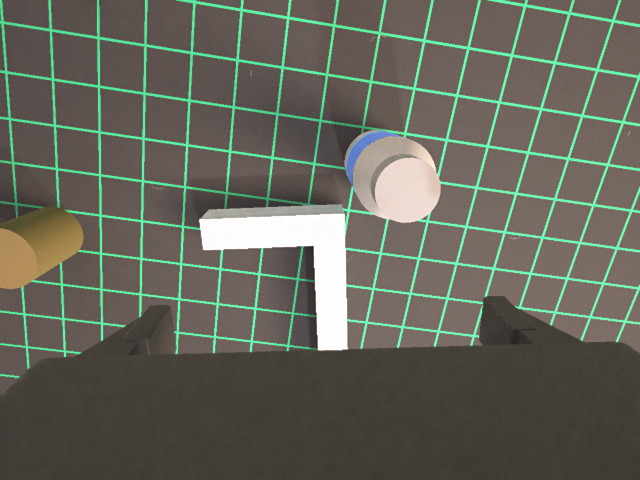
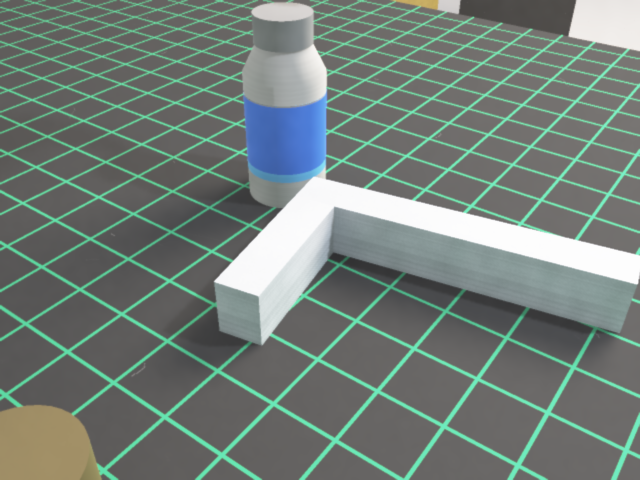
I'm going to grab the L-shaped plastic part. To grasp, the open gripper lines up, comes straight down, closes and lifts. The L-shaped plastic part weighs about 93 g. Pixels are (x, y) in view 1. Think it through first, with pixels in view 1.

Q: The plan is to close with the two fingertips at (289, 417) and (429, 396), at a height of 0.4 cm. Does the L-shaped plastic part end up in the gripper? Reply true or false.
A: Way in: clear.
Between the pads: nothing. They close 0.7 cm to the side of it.
Answer: false
